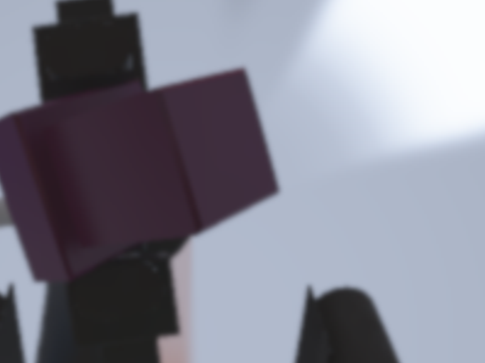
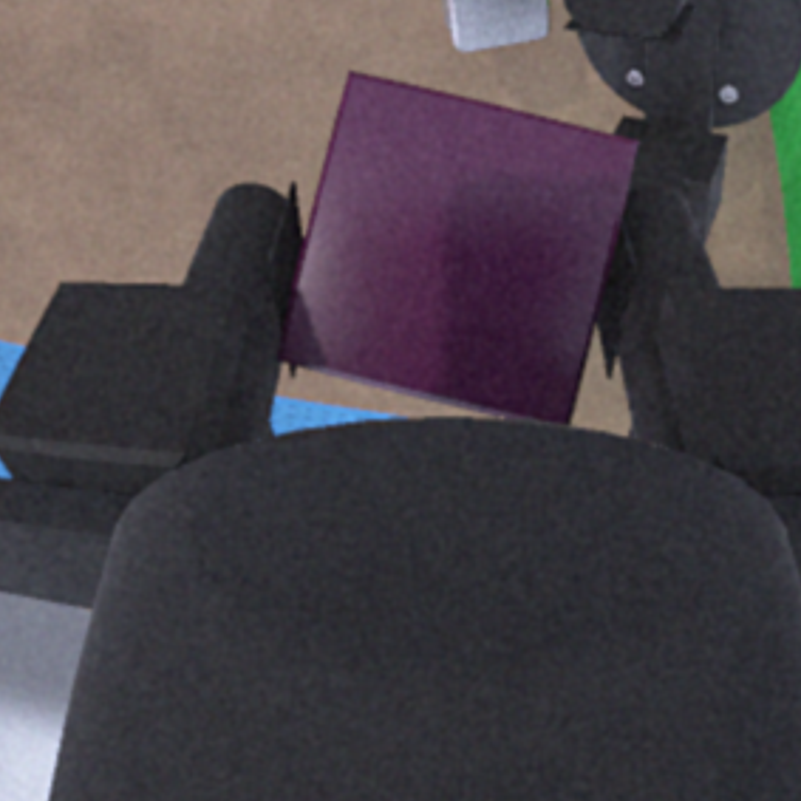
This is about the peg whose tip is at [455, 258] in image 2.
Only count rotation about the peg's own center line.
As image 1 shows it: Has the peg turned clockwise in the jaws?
No
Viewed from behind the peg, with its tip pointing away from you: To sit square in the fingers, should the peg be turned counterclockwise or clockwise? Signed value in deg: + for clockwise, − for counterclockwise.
-13
